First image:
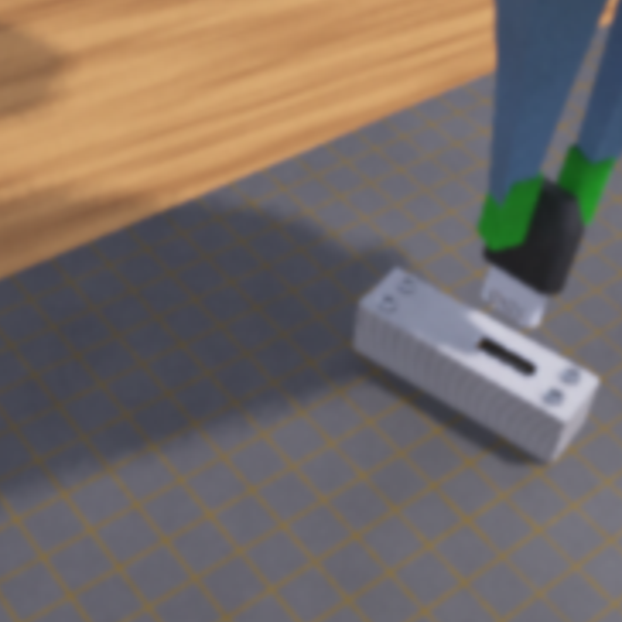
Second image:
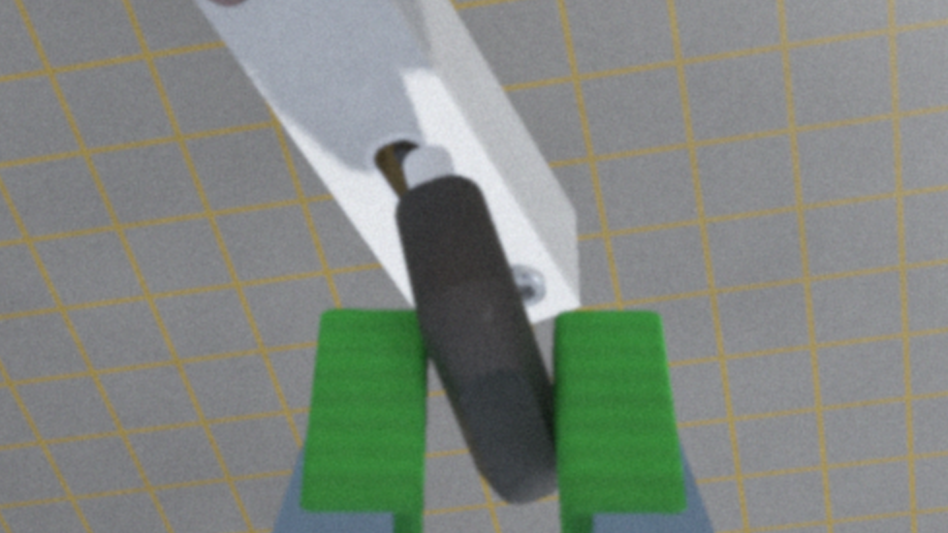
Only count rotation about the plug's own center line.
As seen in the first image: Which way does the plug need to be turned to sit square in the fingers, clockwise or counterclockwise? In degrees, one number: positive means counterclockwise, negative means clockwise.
-18

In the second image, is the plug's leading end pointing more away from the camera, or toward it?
Away
